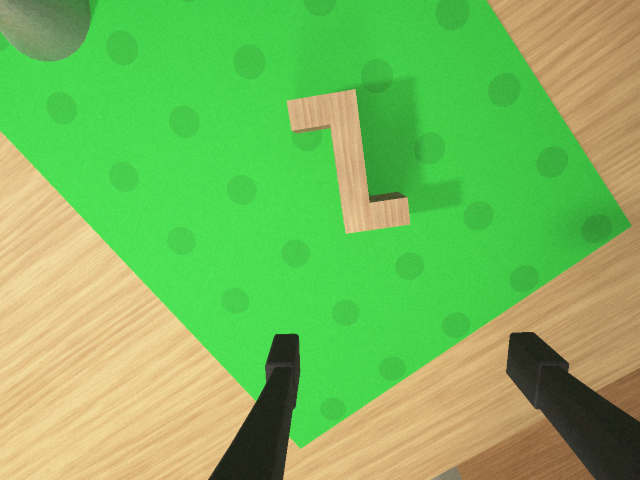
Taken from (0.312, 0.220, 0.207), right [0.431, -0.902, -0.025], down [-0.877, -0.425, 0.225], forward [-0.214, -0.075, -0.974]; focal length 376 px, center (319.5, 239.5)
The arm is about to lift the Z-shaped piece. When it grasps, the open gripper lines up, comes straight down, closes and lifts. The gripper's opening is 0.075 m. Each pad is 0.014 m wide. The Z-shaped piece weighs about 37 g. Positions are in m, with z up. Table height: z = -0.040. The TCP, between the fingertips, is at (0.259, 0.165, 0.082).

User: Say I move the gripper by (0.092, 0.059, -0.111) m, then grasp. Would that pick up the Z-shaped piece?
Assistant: No.

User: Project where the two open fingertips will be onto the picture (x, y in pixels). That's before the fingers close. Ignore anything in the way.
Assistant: (289, 89) and (418, 86)
